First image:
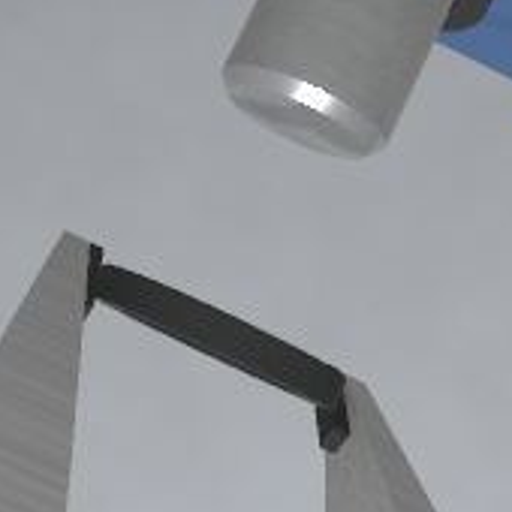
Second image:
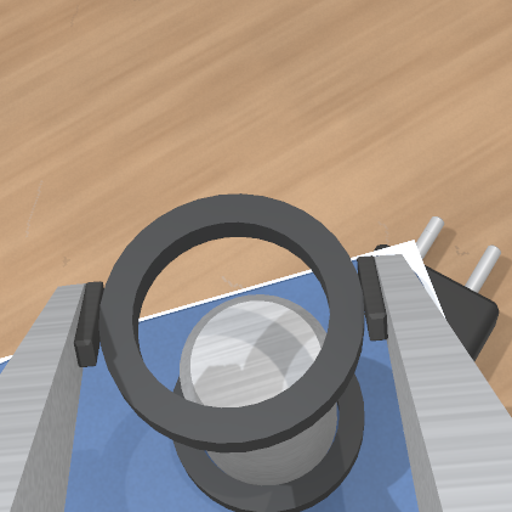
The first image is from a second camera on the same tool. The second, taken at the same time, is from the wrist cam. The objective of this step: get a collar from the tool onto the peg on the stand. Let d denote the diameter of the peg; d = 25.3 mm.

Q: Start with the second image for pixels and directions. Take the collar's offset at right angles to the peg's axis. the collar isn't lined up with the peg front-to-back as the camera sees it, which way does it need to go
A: back, away from the camera
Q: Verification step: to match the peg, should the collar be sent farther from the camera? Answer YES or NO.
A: YES
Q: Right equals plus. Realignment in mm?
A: 2.0 mm
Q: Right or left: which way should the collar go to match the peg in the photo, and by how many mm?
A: Right, 2.0 mm
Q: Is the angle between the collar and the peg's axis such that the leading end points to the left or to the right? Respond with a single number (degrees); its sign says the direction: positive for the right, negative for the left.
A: +0.6
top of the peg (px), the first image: (296, 123)
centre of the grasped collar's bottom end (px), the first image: (224, 321)
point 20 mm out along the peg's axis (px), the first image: (235, 251)
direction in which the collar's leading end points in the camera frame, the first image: [0.43, -0.89, 0.17]
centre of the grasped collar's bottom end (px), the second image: (233, 323)
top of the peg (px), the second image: (256, 362)
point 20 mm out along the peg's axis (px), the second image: (246, 315)
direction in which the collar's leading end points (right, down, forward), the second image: [0.10, 0.52, 0.85]
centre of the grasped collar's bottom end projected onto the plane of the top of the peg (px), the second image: (250, 393)
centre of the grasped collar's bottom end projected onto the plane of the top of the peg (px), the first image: (317, 123)
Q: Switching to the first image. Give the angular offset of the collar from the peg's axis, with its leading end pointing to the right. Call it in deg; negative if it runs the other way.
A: -0.4
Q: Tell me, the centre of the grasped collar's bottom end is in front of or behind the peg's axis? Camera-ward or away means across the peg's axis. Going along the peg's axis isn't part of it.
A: in front
